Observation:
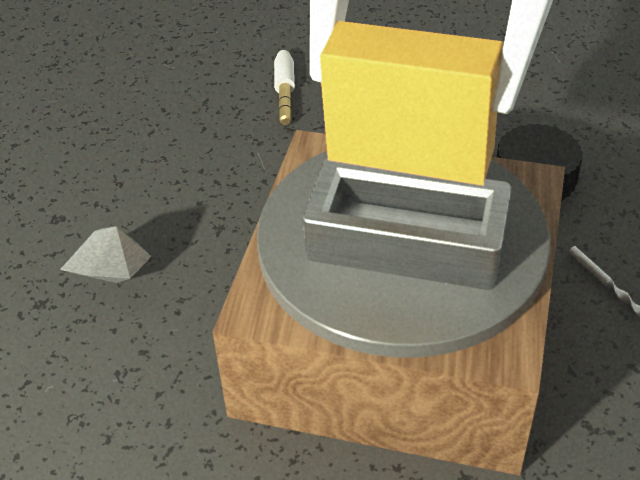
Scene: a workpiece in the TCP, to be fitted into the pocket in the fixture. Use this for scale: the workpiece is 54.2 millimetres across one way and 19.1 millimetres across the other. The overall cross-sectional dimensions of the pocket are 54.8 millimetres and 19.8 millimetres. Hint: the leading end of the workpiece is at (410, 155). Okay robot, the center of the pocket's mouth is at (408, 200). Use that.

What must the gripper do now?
Tilt the workpiece's back end 2° to the right, pivoting on its leading end. Twist it 4° anticlockwise, as seen from its back end. Then slide it straight in.
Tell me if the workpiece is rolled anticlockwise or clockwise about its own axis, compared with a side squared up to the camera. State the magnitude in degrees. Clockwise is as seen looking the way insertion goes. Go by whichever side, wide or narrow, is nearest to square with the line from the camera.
14° clockwise
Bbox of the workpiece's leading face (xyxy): [330, 127, 492, 185]
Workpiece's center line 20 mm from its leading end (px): (410, 110)
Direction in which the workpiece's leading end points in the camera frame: [0.07, 0.68, 0.73]
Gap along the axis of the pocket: 22.1 mm
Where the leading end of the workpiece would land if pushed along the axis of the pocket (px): (408, 201)
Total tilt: 2°
